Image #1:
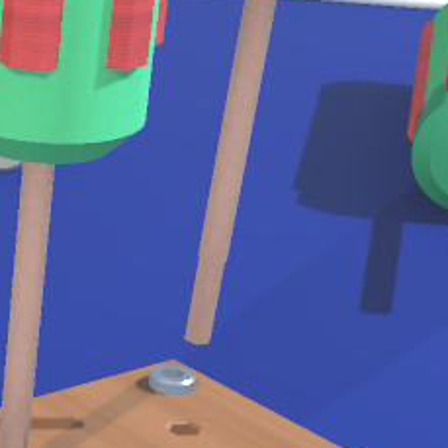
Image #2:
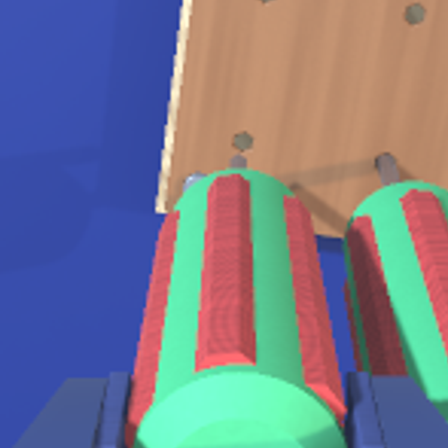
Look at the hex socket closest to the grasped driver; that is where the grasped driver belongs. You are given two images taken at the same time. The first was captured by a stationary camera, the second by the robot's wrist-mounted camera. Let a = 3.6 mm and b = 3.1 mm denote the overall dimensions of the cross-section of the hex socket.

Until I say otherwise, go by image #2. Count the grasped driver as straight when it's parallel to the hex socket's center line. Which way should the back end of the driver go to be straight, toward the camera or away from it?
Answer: Away from the camera, by 3.5°.

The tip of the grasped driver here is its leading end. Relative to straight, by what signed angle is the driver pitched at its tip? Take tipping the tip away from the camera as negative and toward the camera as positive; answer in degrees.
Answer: -3.5°

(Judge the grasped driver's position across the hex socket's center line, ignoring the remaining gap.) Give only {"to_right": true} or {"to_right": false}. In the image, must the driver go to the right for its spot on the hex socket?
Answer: {"to_right": true}

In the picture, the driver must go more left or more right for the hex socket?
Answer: More right

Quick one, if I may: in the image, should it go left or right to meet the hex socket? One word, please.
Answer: right
